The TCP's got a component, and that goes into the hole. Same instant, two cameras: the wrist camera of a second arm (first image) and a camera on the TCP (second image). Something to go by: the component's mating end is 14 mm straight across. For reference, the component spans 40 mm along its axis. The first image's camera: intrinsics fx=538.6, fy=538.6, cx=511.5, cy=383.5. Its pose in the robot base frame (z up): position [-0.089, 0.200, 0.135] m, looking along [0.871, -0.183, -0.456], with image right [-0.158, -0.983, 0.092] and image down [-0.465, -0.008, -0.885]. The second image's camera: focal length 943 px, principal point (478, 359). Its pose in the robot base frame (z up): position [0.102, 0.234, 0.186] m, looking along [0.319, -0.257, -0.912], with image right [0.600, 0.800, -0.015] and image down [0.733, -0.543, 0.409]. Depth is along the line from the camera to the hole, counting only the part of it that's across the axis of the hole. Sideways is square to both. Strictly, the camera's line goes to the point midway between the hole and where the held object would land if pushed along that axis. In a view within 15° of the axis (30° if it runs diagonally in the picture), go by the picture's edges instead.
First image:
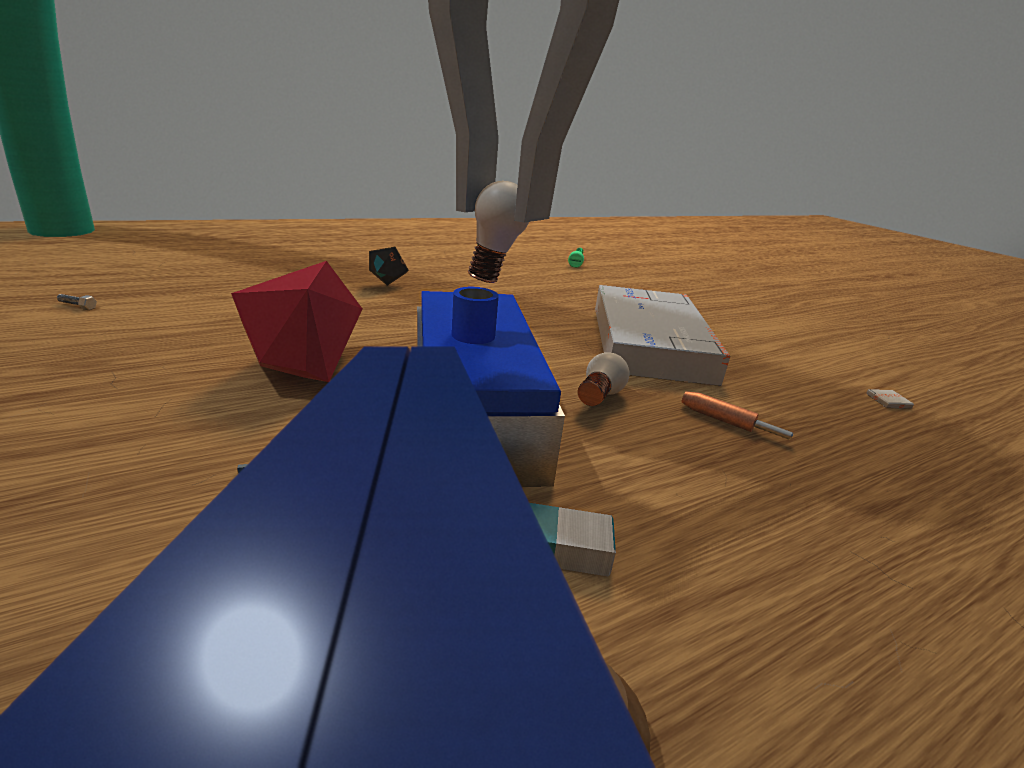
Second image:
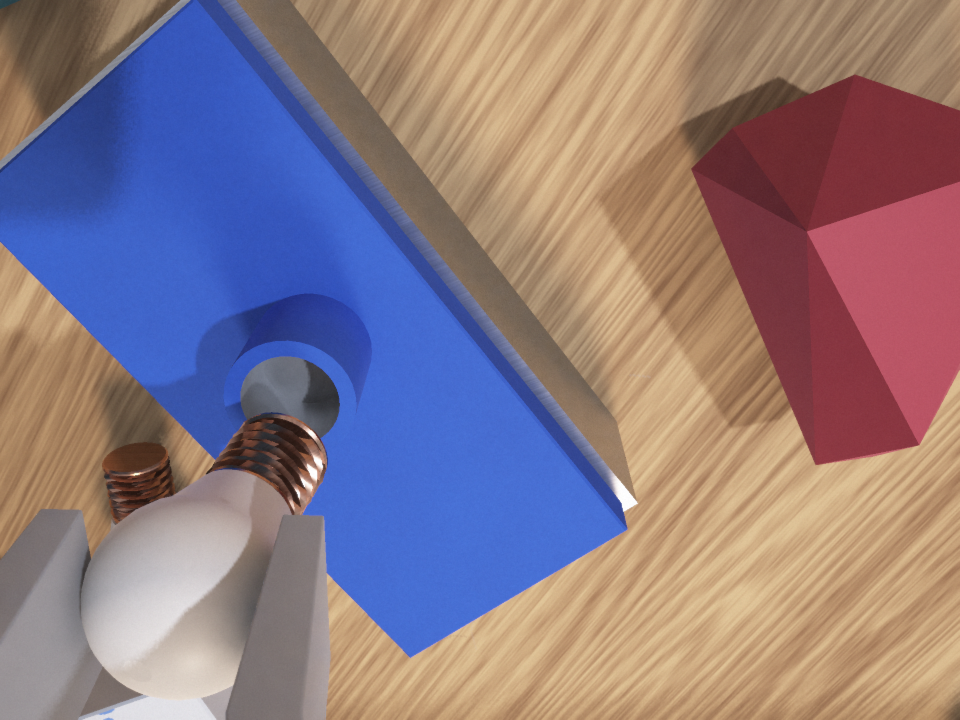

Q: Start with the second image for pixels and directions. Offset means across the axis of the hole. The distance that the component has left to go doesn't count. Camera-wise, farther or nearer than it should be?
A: Farther

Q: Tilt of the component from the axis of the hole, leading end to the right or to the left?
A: right

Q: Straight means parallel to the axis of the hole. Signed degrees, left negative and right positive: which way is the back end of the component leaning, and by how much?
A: -8°

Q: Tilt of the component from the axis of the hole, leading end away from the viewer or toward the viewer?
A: toward

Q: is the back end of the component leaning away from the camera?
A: yes

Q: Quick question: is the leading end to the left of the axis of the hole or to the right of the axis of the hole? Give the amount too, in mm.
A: right, 1.9 mm

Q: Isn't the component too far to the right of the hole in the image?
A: Yes

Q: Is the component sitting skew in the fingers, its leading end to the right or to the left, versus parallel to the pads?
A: right
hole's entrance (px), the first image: (476, 293)
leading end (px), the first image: (482, 276)
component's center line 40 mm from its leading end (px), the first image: (511, 183)
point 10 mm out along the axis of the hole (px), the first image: (477, 270)
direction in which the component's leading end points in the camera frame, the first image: [-0.32, 0.85, 0.43]
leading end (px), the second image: (284, 450)
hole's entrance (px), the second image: (290, 401)
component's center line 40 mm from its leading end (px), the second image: (139, 668)
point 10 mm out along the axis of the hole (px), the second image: (275, 434)
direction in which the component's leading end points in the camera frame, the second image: [0.21, -0.50, 0.84]
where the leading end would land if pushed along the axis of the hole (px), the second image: (292, 428)
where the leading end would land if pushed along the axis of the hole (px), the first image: (481, 291)

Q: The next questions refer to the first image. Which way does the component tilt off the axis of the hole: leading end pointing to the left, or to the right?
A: left

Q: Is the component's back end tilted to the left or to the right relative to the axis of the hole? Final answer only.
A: right
